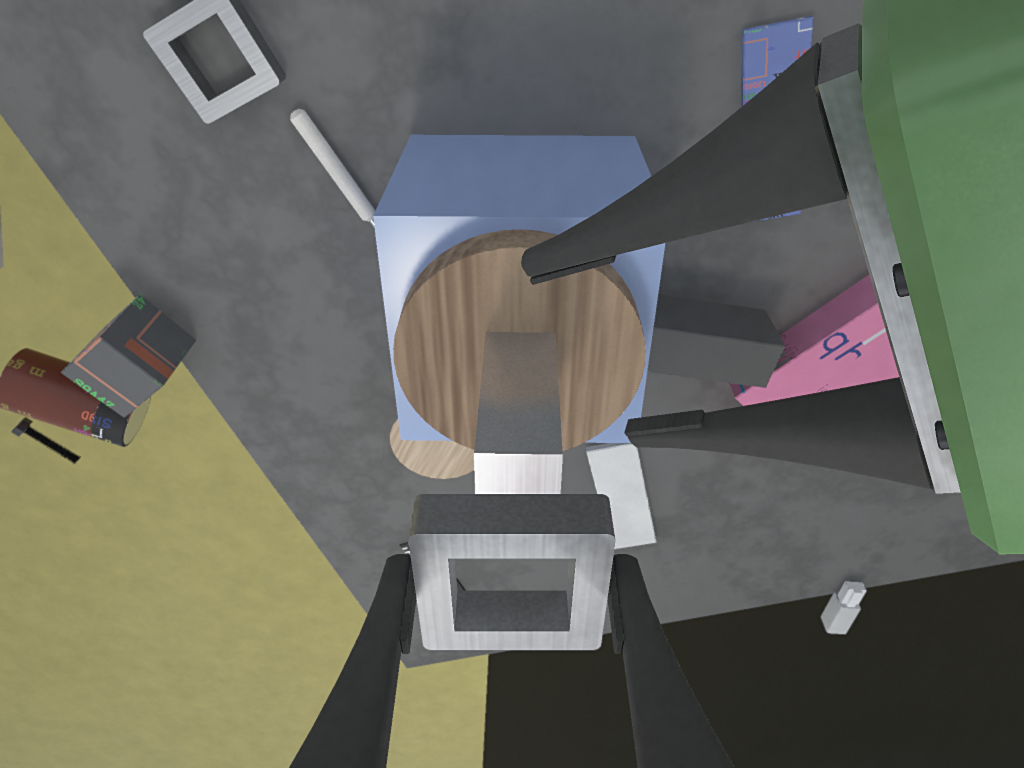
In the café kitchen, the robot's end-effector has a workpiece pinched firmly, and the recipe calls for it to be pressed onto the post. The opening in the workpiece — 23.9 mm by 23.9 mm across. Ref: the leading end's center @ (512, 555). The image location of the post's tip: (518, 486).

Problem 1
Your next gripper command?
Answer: Shift the workpiece 1.1 mm to the right and 20.1 mm away from the viewer. Then slide it straight on.
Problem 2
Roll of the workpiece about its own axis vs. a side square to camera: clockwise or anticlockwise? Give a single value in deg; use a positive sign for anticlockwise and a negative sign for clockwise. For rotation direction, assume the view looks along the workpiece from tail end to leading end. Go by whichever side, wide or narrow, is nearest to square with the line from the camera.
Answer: 0
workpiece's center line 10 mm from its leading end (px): (512, 596)
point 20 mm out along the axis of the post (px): (517, 542)
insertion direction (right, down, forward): [0.02, -0.59, 0.81]
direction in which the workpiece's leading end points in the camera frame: [0.00, -0.61, 0.79]
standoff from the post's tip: 41.0 mm
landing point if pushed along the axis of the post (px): (515, 429)
